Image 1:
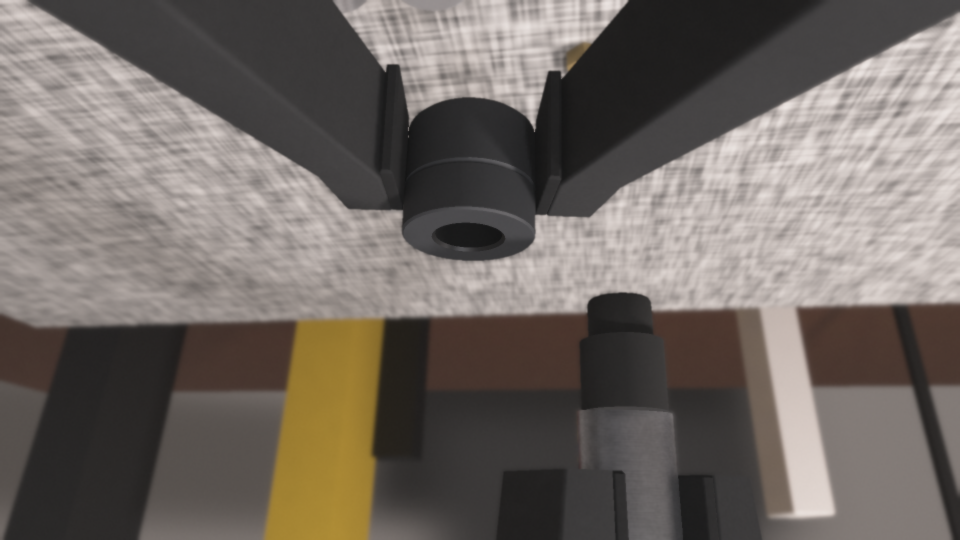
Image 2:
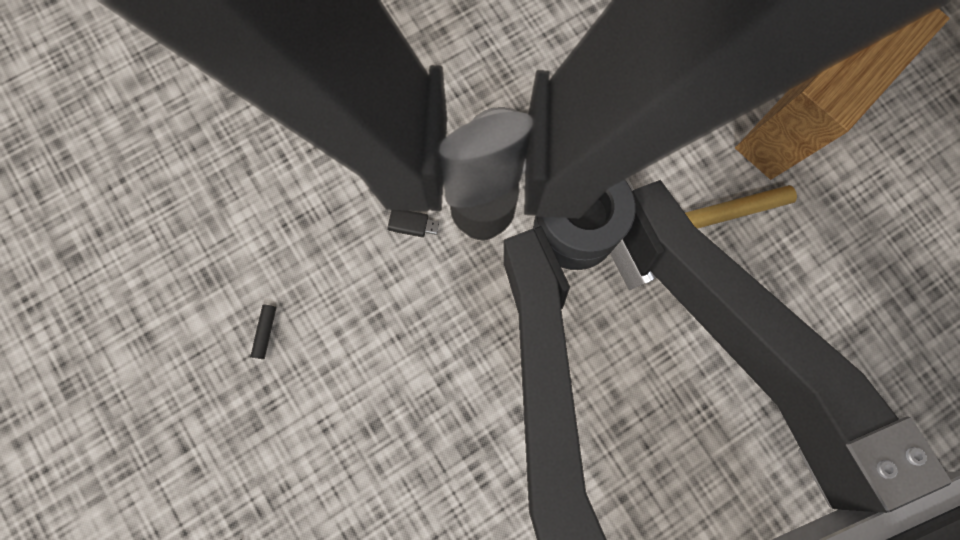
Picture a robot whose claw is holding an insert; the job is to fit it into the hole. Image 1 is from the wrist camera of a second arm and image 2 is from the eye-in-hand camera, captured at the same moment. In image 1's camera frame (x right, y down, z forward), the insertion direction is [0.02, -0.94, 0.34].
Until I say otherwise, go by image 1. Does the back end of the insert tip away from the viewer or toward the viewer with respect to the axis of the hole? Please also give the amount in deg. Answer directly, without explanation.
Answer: 0°
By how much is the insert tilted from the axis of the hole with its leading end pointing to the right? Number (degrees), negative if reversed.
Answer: 0
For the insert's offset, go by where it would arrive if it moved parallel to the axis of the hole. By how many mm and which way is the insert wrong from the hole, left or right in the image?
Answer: 29.1 mm right
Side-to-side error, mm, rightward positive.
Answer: 29.1 mm
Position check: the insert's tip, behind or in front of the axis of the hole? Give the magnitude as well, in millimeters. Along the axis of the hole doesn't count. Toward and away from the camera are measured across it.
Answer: 8.1 mm behind
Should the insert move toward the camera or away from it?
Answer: toward
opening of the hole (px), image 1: (468, 237)
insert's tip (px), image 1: (618, 301)
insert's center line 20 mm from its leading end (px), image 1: (624, 404)
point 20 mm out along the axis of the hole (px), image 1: (465, 338)
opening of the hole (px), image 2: (588, 205)
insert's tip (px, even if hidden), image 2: (482, 217)
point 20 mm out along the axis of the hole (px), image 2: (603, 178)
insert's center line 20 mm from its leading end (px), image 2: (483, 189)
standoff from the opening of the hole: 10.7 mm
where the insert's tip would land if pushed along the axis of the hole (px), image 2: (481, 229)
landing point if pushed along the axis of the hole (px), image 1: (615, 251)
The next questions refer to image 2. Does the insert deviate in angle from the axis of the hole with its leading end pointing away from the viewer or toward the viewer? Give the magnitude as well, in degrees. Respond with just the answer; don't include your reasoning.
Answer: 0°
